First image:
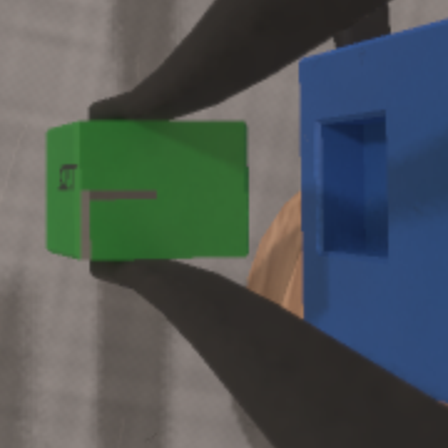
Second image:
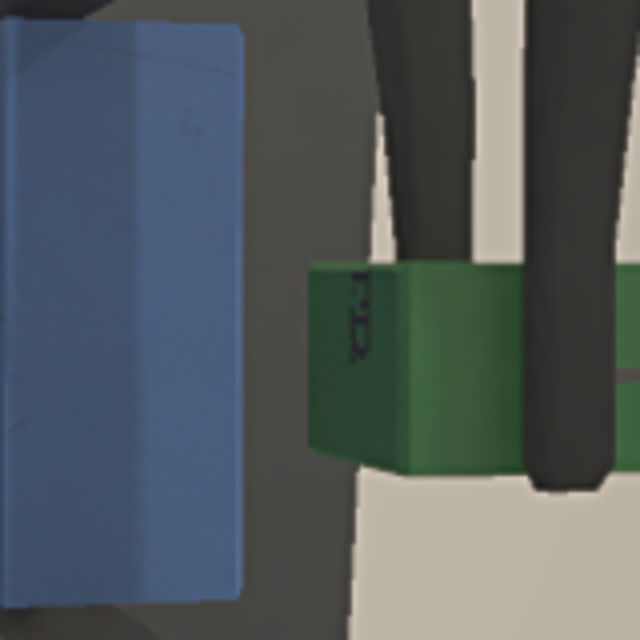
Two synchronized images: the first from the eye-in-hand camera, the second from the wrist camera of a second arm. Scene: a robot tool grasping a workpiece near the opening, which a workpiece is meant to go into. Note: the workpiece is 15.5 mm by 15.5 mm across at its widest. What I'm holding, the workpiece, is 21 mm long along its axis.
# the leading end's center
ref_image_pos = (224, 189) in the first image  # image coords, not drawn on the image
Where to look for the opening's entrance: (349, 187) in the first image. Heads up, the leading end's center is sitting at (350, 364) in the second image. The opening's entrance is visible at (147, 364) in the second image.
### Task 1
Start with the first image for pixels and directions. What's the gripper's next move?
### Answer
It's lined up and straight, so push it straight in.

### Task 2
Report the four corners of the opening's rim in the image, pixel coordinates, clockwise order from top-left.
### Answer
(316, 124), (383, 115), (385, 258), (319, 250)

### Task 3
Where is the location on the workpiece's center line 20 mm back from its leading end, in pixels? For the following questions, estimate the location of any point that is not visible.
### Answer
(64, 190)

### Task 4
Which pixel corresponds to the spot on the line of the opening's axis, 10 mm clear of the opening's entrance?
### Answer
(273, 187)

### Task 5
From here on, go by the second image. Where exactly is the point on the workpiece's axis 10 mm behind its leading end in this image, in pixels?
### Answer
(472, 362)

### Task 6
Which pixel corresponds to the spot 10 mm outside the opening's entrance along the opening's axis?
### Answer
(274, 362)

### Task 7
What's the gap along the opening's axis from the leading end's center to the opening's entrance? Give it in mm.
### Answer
16.2 mm

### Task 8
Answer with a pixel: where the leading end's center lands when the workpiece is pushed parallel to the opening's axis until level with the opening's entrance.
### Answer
(147, 365)

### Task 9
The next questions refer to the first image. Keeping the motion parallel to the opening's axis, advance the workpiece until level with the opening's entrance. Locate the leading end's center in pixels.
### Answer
(348, 188)
